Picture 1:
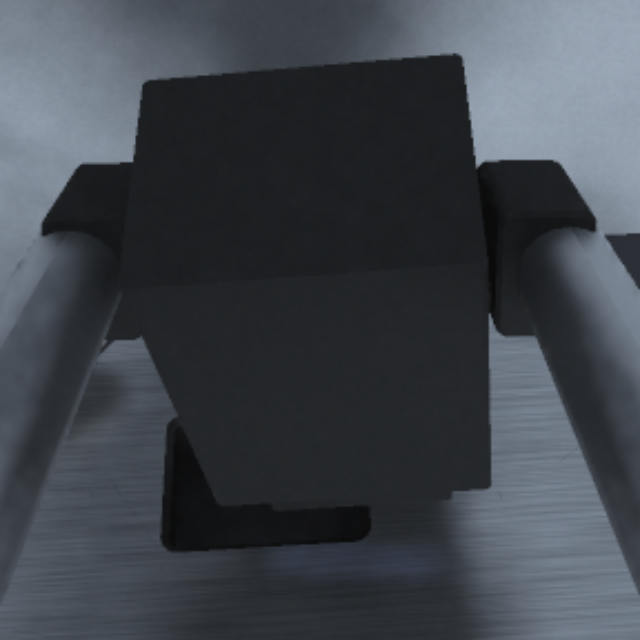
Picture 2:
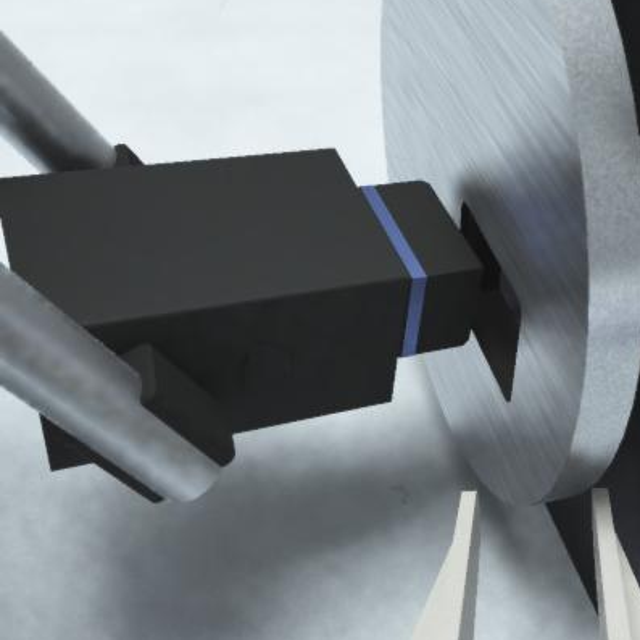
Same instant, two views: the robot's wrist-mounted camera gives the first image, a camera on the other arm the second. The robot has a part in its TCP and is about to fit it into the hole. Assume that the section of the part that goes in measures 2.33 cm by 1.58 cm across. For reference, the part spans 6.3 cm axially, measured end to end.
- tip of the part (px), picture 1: [360, 450]
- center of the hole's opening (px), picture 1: [265, 475]
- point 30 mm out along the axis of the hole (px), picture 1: [251, 347]
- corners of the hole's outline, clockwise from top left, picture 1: [174, 421], [354, 411], [364, 533], [167, 545]
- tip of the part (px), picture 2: [448, 261]
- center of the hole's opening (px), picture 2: [485, 300]
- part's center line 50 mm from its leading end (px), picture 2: [119, 309]
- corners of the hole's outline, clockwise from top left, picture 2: [463, 205], [519, 308], [508, 399], [457, 294]
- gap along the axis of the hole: 1.8 mm
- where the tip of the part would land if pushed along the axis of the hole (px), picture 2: [459, 259]
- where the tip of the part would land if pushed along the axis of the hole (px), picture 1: [360, 457]
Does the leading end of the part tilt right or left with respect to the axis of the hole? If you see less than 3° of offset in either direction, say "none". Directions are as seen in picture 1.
right
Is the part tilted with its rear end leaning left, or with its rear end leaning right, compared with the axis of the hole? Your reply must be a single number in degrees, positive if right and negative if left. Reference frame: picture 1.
-6
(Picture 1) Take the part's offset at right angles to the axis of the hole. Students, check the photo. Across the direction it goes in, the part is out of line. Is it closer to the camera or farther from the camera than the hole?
Farther
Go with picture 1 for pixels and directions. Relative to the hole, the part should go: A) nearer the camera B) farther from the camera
A
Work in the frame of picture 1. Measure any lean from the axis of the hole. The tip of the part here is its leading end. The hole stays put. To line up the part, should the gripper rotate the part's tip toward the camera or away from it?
Rotate the tip 4° toward the camera.
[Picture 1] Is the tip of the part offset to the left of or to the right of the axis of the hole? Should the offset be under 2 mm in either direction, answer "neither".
right
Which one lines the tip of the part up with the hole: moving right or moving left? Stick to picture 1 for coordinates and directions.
left
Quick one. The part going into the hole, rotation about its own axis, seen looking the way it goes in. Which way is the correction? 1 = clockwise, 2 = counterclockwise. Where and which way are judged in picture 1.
2
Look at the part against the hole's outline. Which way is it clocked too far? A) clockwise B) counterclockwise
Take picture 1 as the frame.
A
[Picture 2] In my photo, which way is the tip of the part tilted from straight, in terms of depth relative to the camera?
Away from the camera
